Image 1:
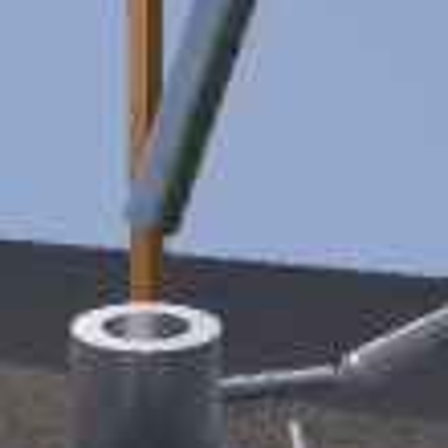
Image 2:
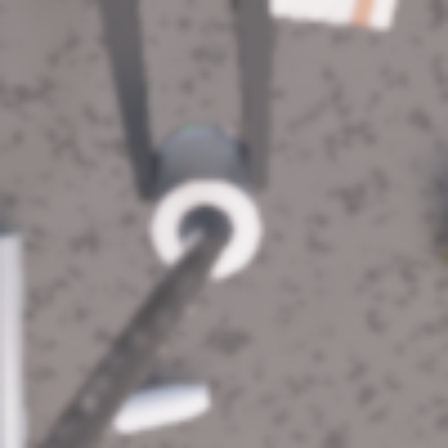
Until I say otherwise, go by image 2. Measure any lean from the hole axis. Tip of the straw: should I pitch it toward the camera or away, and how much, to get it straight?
Away, 2°

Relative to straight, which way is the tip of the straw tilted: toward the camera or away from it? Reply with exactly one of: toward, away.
toward

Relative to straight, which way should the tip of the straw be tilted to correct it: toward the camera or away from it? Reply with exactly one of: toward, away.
away

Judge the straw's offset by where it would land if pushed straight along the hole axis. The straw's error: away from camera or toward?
Toward the camera.

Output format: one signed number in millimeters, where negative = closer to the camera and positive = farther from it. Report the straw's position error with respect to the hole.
-1.4

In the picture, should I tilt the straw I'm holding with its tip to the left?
Yes

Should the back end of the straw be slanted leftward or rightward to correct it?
It should be slanted rightward.
